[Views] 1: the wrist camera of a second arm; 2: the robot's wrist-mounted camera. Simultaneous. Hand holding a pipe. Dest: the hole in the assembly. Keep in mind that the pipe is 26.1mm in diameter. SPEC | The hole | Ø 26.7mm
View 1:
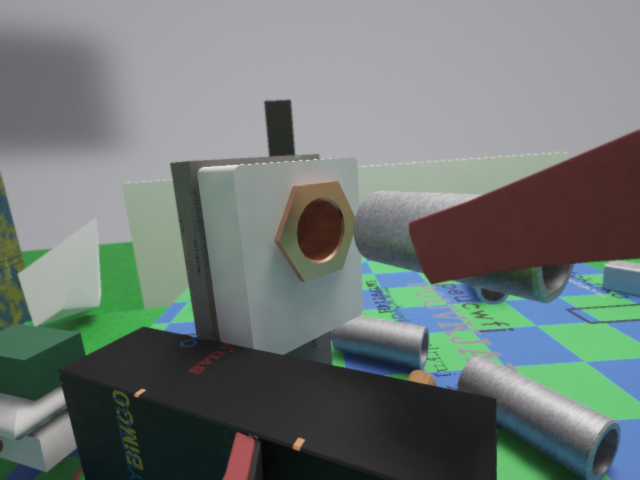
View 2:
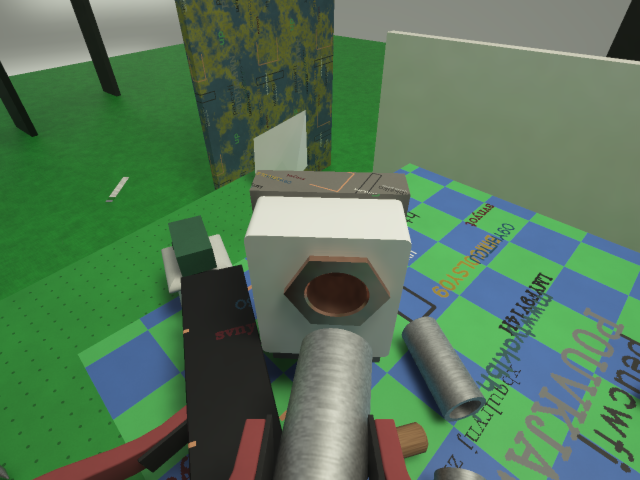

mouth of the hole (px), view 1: [322, 230]
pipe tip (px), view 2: [336, 350]
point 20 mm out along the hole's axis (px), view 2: [336, 333]

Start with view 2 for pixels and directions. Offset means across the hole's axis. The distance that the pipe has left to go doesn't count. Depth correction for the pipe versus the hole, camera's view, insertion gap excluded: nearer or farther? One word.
farther

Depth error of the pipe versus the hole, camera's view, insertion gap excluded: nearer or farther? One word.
nearer
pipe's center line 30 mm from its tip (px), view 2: [325, 436]
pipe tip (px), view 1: [379, 226]
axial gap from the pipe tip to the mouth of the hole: 30.8 mm
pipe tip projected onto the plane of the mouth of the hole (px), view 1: [321, 220]

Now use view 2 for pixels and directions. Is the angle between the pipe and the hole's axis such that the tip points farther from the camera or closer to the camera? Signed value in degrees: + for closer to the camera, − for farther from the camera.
0
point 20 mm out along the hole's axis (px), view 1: [357, 235]
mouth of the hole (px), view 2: [336, 295]
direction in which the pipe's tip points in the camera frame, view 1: [-0.61, -0.14, 0.78]
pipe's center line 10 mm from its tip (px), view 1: [400, 229]
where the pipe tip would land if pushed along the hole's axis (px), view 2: [337, 288]

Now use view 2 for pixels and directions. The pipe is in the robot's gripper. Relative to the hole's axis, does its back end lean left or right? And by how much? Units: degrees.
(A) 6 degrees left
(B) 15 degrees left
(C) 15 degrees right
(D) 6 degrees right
A

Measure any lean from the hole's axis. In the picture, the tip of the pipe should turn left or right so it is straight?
left

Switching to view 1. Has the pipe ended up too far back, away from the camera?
No

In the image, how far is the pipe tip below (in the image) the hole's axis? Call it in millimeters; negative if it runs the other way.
-4.5

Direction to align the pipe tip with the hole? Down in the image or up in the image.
down
